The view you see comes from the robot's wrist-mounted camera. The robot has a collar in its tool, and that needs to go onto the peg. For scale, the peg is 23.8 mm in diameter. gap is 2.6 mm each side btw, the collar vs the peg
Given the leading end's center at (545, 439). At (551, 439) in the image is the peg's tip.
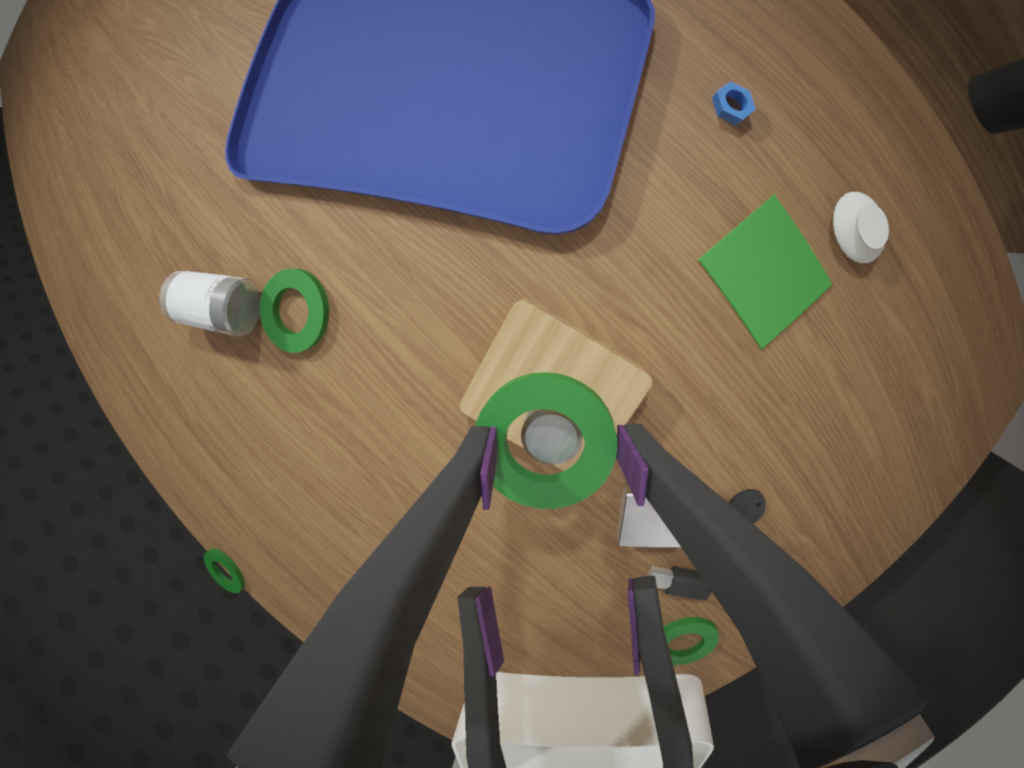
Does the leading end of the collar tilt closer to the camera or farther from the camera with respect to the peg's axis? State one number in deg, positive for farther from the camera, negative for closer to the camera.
0
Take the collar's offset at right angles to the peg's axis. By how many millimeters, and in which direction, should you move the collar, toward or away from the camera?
0.7 mm away from the camera
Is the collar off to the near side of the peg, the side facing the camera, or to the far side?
near
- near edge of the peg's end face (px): (555, 415)
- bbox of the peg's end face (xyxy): [525, 414, 577, 462]
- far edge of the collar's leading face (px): (534, 498)
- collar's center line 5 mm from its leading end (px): (544, 445)
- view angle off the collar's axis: 24 degrees
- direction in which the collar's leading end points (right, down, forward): [0.16, -0.27, 0.95]
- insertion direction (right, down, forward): [0.15, -0.26, 0.95]
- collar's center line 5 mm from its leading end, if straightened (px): (544, 445)
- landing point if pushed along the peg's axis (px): (546, 436)
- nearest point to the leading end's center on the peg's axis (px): (550, 442)
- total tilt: 0 degrees
